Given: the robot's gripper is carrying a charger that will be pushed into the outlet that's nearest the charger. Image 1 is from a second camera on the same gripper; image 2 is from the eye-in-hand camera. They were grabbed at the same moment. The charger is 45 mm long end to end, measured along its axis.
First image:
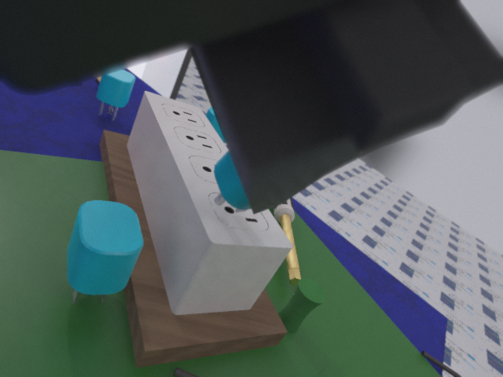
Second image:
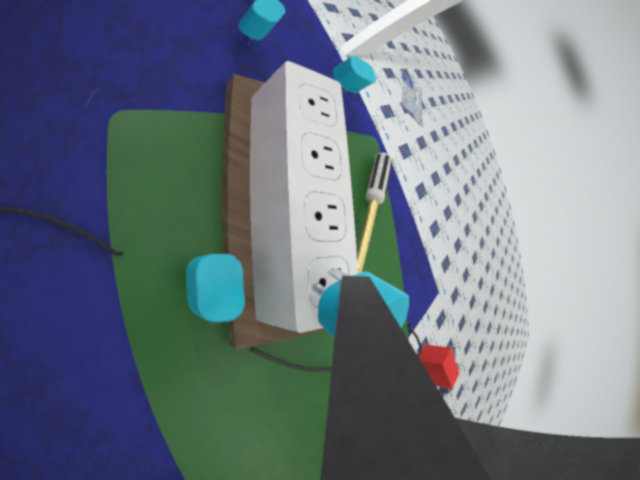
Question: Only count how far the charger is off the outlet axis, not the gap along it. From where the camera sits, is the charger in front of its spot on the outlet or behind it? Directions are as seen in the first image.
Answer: in front

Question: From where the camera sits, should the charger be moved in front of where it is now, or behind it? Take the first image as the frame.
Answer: behind

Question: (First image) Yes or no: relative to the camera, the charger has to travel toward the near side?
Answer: No

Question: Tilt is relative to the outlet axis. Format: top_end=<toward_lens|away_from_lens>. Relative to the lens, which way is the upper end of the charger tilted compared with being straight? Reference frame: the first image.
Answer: top_end=toward_lens

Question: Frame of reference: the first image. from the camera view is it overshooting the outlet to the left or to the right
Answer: to the left

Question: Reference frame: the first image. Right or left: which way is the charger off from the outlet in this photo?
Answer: It's off to the left.

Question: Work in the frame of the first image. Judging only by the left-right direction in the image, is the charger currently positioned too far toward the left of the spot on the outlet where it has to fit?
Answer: Yes

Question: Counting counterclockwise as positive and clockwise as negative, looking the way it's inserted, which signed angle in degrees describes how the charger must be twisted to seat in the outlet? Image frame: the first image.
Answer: -13°

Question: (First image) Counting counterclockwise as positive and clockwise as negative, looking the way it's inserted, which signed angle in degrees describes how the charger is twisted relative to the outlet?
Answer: 13°

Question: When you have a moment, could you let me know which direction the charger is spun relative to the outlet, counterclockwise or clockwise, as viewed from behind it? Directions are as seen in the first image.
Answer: Counterclockwise

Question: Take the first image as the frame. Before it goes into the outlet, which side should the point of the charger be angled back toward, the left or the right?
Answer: It should be angled back toward the right.

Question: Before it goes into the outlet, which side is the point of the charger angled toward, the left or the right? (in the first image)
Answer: It's angled toward the left.
